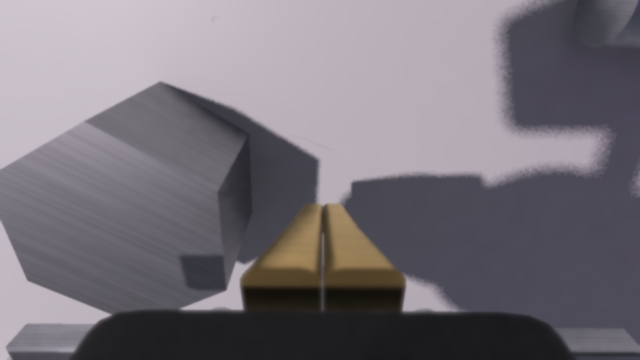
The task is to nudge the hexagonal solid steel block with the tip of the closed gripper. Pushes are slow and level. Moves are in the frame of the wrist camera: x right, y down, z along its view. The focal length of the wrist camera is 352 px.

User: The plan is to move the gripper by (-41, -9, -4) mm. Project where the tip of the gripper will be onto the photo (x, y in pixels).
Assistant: (184, 189)

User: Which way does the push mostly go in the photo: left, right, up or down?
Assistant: left

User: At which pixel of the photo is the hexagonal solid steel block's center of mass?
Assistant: (149, 199)

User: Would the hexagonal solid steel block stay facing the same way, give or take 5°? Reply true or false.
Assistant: false
